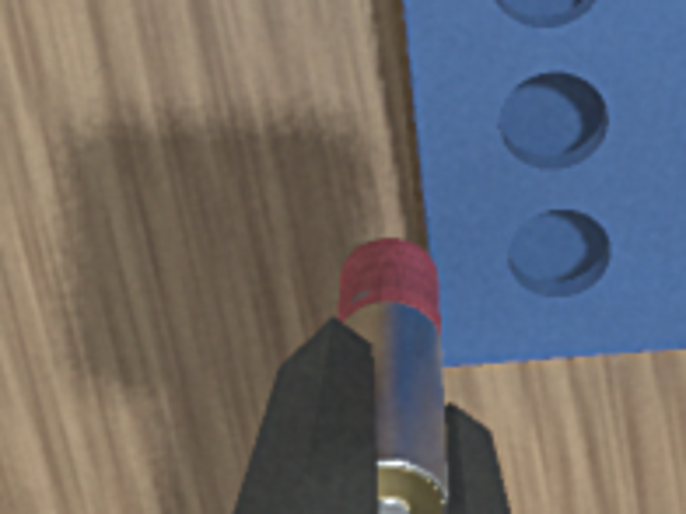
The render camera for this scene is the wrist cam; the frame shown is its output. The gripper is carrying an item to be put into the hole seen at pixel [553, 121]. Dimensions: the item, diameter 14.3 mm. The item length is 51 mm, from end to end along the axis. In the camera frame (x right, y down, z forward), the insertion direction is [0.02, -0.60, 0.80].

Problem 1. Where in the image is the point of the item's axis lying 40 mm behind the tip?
[388, 455]
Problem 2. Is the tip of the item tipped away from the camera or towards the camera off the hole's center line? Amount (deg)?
0°
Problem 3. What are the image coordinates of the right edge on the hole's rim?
[608, 117]
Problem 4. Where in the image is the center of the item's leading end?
[389, 278]
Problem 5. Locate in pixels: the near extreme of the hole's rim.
[550, 72]
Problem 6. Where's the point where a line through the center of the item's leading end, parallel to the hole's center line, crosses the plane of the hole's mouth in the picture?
[389, 263]
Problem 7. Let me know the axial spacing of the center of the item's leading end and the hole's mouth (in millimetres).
4 mm
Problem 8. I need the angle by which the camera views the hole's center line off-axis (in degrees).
27°
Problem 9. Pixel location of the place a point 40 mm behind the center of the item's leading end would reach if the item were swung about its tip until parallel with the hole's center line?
[388, 455]
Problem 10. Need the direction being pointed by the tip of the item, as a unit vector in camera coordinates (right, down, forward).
[0.02, -0.60, 0.80]
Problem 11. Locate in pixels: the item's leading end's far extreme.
[394, 318]
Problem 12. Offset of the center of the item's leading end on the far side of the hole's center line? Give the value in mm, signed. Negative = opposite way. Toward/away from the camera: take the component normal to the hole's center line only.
+21
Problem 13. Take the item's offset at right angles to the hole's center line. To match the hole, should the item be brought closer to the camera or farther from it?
Closer
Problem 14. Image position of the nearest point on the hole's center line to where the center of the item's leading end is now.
[556, 134]
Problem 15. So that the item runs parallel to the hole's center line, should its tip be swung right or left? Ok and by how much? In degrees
0°
